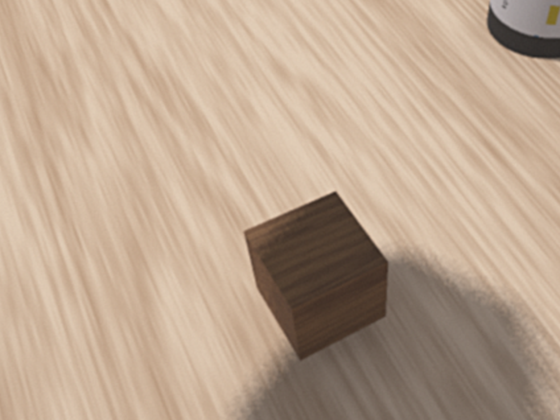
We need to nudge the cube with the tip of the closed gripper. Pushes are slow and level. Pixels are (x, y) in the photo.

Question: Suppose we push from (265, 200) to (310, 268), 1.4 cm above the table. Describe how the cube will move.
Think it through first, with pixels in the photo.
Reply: In the photo, it goes mostly down.
The center of mass is at (318, 275). Projected to the push's height, it's at (318, 284).
The push's line passes through the center of mass.
Pushing down, through the center of mass, slides it with almost no turn.
Answer: It slides along with almost no turn.
